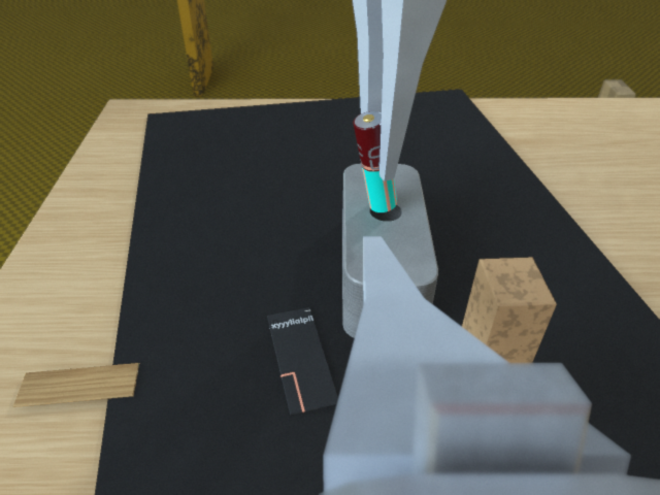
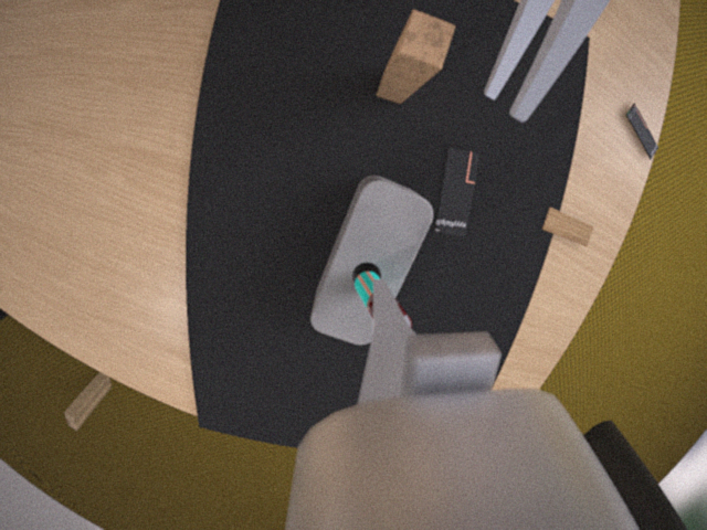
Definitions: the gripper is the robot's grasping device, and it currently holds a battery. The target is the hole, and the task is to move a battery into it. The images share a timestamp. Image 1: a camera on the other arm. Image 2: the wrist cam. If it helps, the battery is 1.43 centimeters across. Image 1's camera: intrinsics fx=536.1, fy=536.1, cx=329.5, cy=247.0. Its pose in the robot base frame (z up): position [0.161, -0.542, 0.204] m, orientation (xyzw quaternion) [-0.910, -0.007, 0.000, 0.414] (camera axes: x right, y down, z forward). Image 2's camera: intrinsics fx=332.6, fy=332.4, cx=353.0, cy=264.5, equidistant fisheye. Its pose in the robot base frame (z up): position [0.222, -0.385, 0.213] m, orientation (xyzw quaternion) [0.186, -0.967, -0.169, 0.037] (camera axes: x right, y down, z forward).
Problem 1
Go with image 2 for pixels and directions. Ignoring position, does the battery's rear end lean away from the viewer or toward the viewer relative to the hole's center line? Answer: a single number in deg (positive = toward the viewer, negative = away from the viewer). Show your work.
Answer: Tip at [366, 283]
10 mm back along its center line: [371, 290]
If it were straight, that would be at [367, 290]
The difference has a component of 0.6 px away from the viewer
At about 1.7 px/mm, that's 0.6 / 1.7 = 0.4 mm
Its rear end leans asin(0.4 / 10) = 2° that way, so its tip points toward the viewer
=> -2
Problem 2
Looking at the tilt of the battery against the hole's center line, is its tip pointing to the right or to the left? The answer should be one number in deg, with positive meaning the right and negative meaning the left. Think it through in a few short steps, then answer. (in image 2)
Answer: Tip at [366, 283]
10 mm back along its center line: [371, 290]
If it were straight, that would be at [367, 290]
The difference has a component of 4.0 px to the right
At about 1.87 px/mm, that's 4.0 / 1.87 = 2.1 mm
Its rear end leans asin(2.1 / 10) = 12° that way, so its tip points to the left
=> -12
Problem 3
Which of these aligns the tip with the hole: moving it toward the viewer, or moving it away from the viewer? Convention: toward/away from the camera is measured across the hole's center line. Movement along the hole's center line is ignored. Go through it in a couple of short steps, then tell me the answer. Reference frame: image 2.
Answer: Image 2: tip at [366, 283], hole at [366, 275]
Image 1: tip at [383, 203], hole at [385, 211]
Let g be the gap along the axis, d the offset away from image 2's camera, and s the offset to the right in image 2
s ≈ -0.3 mm
In image 2 it looks 4.0 mm out along the axis: 0.37 g + 0.93 d = 4.0
In image 1 it looks 3.8 mm out along the axis: 0.8 g + 0.49 d - 0.35 s = 3.8
Solving: g = 2.6 mm, d = 3.3 mm
=> Toward
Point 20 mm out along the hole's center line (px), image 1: [388, 178]
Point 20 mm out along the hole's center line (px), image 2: [368, 290]
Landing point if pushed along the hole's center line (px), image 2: [366, 281]
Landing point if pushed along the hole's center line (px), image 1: [382, 207]
